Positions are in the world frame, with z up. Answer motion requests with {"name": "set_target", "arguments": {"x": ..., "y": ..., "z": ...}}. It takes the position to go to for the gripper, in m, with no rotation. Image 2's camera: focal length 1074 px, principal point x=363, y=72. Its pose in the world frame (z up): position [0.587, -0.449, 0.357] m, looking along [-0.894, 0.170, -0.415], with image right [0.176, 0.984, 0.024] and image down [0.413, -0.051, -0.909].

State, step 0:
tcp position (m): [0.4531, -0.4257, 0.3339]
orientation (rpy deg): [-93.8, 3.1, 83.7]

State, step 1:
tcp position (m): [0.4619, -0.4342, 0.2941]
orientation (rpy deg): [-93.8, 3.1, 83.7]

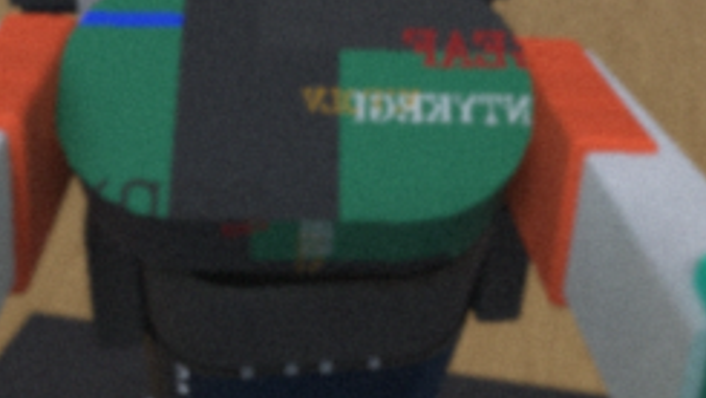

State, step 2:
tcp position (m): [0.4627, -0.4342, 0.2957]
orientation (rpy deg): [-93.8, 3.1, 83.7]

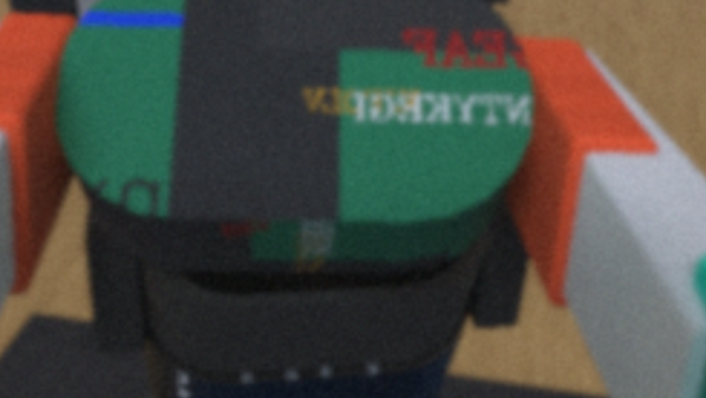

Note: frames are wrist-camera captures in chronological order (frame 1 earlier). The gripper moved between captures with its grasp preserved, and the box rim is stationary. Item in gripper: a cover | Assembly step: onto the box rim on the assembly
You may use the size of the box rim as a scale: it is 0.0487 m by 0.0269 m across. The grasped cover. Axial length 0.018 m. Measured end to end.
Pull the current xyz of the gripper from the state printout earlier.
[0.4627, -0.4342, 0.2957]
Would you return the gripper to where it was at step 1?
{"name": "set_target", "arguments": {"x": 0.4619, "y": -0.4342, "z": 0.2941}}
